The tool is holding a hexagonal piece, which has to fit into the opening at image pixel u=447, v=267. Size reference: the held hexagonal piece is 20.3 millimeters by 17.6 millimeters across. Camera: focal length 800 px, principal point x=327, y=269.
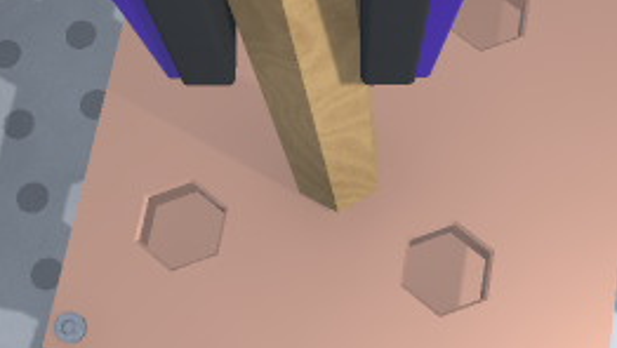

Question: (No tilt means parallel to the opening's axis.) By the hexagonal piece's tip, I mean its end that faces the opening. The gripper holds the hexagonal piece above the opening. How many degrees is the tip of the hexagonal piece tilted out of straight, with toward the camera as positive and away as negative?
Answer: +4°
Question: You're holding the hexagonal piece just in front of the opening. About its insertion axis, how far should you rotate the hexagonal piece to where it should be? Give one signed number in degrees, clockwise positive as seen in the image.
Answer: +10°
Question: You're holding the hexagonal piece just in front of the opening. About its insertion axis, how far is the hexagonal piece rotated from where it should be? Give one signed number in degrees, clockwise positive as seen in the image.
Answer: -10°
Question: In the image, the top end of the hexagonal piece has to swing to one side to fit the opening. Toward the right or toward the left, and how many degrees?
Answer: Toward the right, 5°
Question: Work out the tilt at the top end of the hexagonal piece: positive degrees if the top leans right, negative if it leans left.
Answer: -5°
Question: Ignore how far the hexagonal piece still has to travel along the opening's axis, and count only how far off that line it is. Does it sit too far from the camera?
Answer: Yes.
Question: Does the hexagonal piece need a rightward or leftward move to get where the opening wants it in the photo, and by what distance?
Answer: Rightward, 27.1 mm
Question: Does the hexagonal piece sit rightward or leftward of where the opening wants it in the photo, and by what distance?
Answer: Leftward, 27.1 mm
